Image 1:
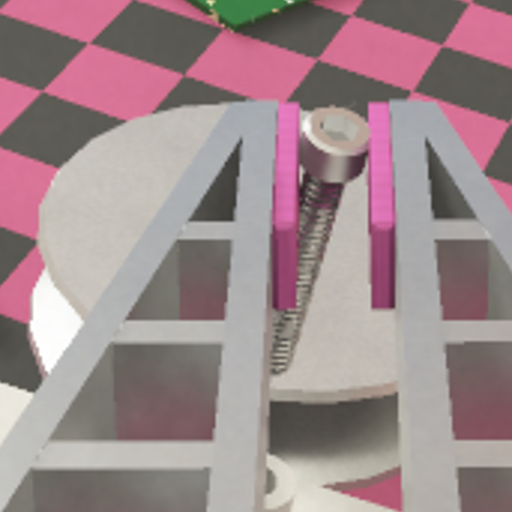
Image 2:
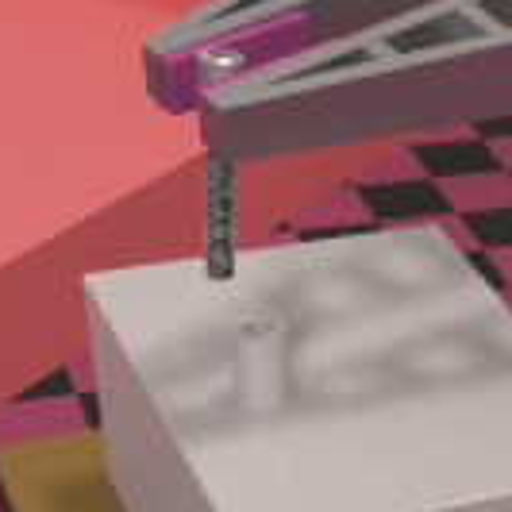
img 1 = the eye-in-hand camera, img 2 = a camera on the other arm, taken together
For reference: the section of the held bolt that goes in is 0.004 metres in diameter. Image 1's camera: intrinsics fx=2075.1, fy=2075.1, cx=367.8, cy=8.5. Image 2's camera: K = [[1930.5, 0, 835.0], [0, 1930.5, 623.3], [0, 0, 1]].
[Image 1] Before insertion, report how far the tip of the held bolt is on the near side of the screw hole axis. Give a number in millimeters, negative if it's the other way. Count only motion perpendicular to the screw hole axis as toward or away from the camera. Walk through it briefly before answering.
Image 1: lower end at [270, 362], screw hole at [255, 480]
Image 2: lower end at [219, 276], screw hole at [257, 328]
Let g be the gap along the axis, d the offset away from image 1's camera, and s the offset to the right in image 1
s ≈ -0.7 mm
In image 1 it looks 11.0 mm out along the axis: 0.73 g + 0.68 d = 11.0
In image 2 it looks 7.3 mm out along the axis: 0.87 g - 0.22 d + 0.44 s = 7.3
Solving: g = 10.1 mm, d = 5.3 mm
=> -5.3

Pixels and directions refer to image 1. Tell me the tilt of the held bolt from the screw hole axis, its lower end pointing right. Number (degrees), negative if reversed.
-4

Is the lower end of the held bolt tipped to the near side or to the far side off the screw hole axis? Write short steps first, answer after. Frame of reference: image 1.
Lower end at [270, 362]
30 mm back along its center line: [337, 133]
If it were straight, that would be at [318, 103]
The difference has a component of 23.6 px to the near side
At about 6.25 px/mm, that's 23.6 / 6.25 = 3.8 mm
Its tail end leans asin(3.8 / 30) = 7° that way, so its lower end points to the far side
=> far side
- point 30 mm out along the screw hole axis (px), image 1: [302, 230]
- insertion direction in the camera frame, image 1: [-0.16, 0.85, 0.50]
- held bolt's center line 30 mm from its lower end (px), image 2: [220, 59]
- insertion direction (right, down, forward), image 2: [-0.11, 0.79, 0.60]
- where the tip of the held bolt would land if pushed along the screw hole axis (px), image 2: [225, 339]
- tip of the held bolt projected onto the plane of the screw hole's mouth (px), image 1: [256, 440]
